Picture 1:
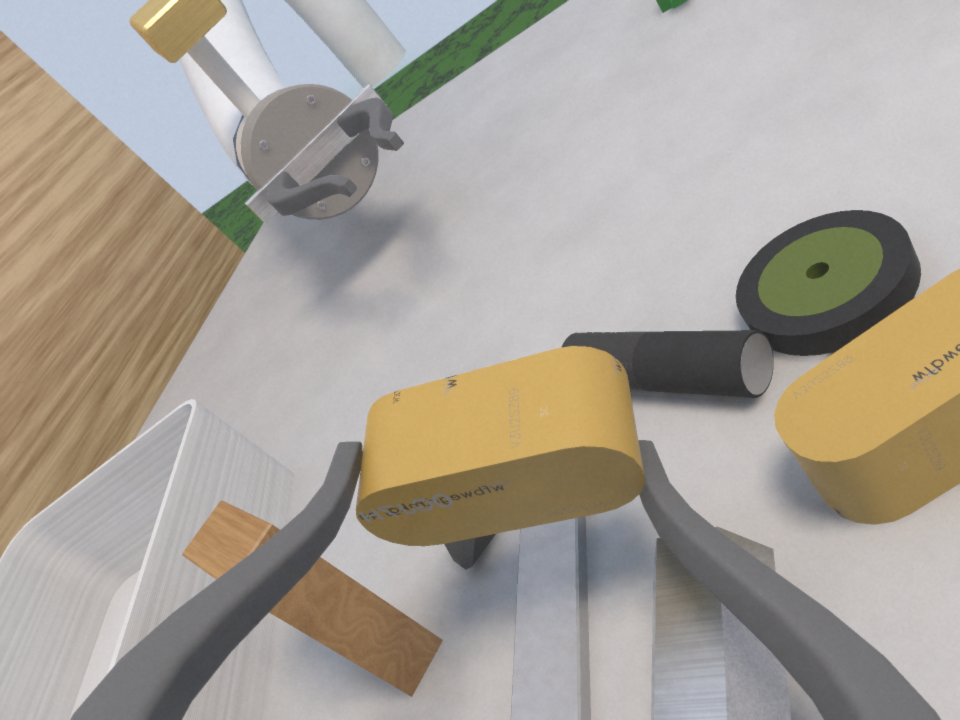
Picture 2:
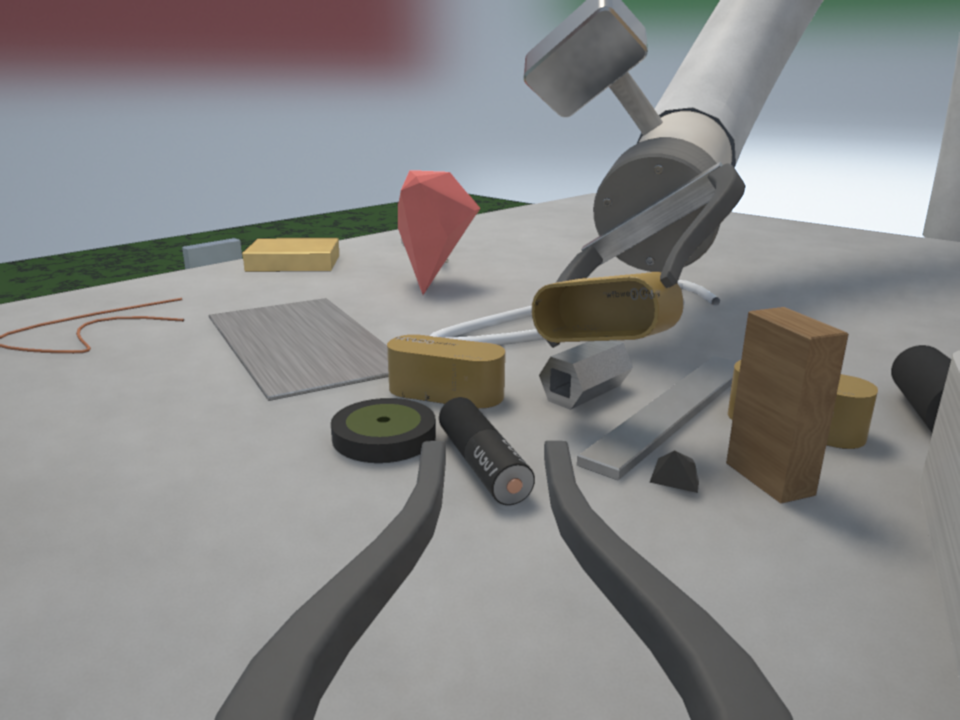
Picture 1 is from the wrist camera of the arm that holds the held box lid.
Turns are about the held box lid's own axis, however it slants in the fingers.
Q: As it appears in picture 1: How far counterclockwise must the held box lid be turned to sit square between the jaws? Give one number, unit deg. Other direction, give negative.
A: -22
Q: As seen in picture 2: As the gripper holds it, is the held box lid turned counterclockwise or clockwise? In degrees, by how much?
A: Clockwise, 22°
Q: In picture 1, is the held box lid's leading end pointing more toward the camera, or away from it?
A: Away
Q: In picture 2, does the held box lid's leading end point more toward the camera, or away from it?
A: Toward
